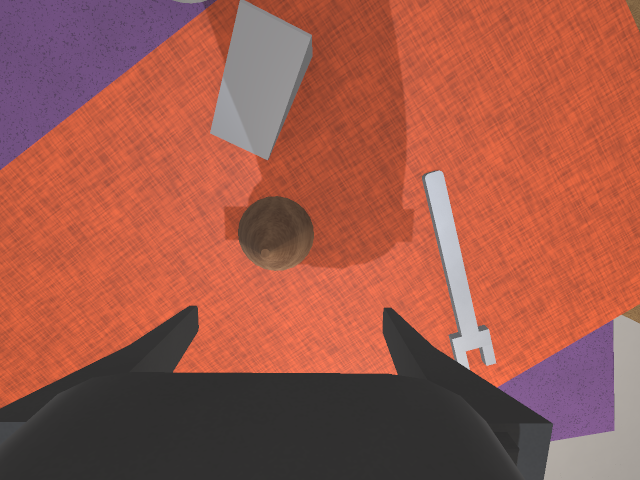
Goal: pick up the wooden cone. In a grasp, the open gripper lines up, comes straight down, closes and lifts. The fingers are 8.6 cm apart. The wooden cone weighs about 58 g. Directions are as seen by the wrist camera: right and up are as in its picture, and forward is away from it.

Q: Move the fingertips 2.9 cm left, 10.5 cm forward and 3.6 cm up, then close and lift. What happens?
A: It's held firmly, and lifts cleanly.

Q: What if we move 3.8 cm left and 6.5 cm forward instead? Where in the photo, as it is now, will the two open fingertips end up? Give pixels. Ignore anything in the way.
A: [173, 295] and [306, 296]

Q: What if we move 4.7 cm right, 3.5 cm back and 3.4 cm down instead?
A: [294, 431] and [527, 431]
